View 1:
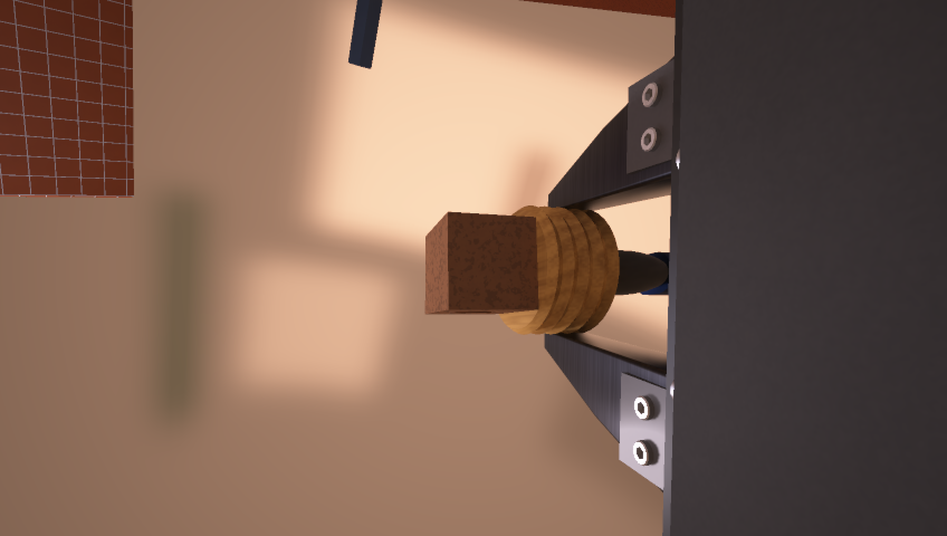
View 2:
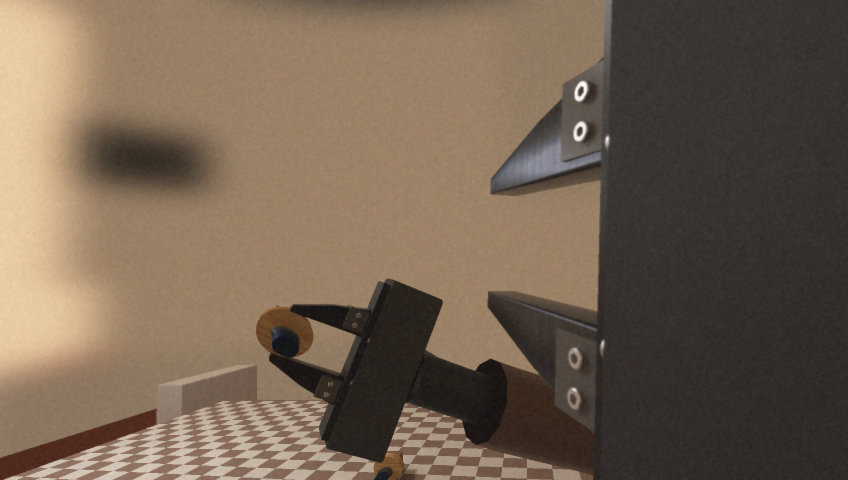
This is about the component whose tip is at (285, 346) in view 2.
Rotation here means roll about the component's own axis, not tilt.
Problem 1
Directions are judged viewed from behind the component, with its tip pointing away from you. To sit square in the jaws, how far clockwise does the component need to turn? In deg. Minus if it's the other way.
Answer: +8
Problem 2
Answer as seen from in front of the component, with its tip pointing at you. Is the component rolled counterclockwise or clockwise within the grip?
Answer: clockwise
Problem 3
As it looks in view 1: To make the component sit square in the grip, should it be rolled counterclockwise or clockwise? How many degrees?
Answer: 8° clockwise
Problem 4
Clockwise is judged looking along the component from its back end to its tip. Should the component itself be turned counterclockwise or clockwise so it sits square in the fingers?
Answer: clockwise
